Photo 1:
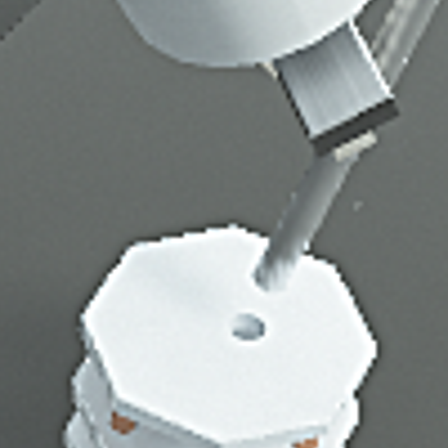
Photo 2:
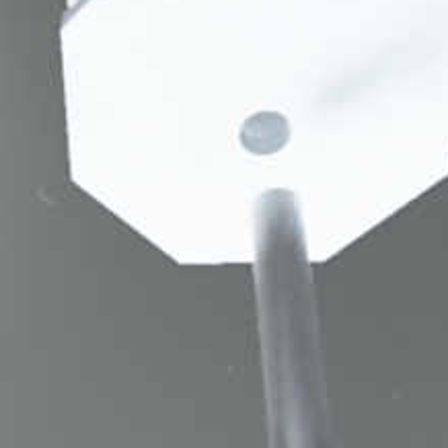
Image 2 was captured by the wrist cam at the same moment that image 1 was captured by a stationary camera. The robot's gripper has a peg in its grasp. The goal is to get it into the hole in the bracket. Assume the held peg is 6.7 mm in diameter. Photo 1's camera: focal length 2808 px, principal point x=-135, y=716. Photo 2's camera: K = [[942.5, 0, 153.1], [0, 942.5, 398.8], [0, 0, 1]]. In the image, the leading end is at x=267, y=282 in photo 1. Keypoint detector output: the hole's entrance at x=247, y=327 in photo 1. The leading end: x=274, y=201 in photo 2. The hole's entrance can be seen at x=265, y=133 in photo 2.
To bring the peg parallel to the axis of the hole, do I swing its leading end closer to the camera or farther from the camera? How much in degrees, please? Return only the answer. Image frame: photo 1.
Farther, 8°
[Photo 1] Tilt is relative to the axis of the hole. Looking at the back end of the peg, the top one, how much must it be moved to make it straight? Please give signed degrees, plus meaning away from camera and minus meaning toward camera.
-8°
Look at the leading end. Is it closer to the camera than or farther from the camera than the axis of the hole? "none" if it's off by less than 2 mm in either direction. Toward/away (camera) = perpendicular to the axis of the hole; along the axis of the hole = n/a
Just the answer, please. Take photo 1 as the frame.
none
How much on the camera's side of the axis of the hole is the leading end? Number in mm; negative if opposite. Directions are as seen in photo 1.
-1.4
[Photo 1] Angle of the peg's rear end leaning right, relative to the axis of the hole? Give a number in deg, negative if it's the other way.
13
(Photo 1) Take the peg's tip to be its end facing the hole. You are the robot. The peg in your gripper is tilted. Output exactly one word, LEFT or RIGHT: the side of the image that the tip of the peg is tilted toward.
LEFT
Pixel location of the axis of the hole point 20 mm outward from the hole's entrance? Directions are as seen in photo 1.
x=262, y=251
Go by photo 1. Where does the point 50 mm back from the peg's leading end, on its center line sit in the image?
x=379, y=70
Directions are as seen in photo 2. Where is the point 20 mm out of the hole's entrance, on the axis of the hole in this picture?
x=283, y=231
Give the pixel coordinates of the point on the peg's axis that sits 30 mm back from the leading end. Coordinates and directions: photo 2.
x=298, y=420
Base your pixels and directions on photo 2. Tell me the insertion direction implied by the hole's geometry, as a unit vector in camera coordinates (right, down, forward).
[-0.03, -0.75, 0.66]
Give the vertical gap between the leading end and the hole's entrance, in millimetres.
11.1 mm
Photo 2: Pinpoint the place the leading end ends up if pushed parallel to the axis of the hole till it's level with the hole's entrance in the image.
x=265, y=149
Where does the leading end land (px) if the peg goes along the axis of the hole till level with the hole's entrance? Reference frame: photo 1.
x=259, y=323
